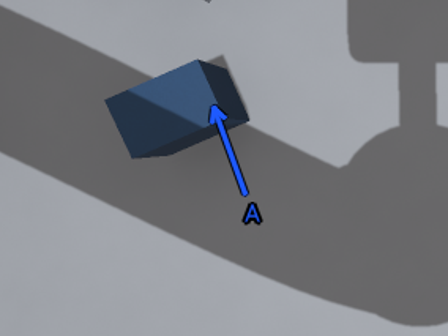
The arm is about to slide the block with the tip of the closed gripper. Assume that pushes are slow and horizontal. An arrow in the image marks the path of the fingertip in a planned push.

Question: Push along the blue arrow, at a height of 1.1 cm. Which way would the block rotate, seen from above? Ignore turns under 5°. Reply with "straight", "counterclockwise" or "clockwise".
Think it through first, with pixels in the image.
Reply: The push goes from (245, 193) to (214, 107).
In the image, it goes mostly up.
The center of mass is at (182, 111). Projected to the push's height, it's at (188, 111).
The push's line passes right of the center of mass.
Pushing up, right of the center of mass, turns it counterclockwise.
Answer: counterclockwise
